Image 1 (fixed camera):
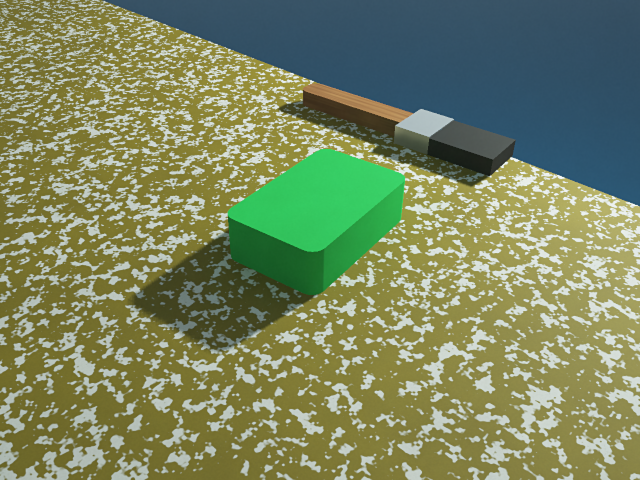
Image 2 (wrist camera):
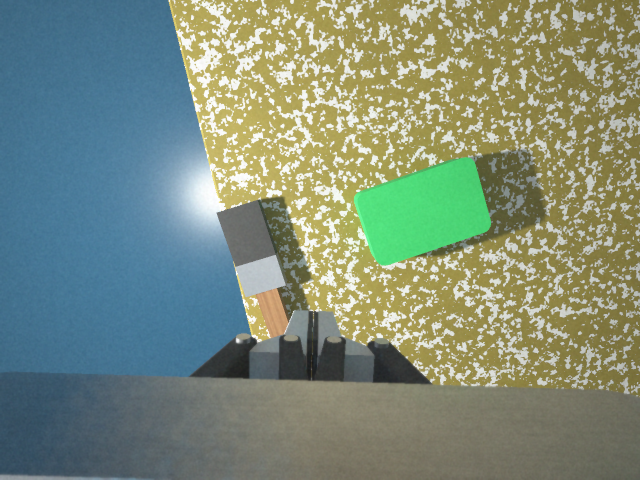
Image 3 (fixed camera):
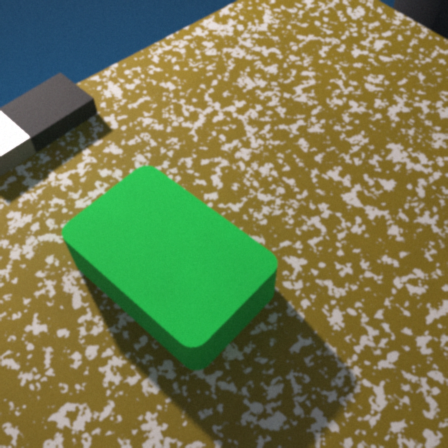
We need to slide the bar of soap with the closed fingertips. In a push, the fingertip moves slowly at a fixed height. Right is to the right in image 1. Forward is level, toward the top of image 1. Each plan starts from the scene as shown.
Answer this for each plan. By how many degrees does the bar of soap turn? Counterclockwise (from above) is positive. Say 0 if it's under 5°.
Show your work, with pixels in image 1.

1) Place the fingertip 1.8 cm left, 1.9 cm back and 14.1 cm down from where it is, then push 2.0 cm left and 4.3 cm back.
Center of mass: (319, 215)
Path: (362, 165) to (331, 203)
Looking along the push, its line passes 0.1 cm right of the center of mass.
That leaves almost no lever to turn it.
Answer: 0

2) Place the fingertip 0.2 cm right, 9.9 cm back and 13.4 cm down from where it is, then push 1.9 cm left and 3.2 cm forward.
Center of mass: (319, 215)
Path: (409, 231) to (368, 197)
Looking along the push, its line passes 2.8 cm right of the center of mass.
Pushing on the right turns it counterclockwise.
Answer: 24
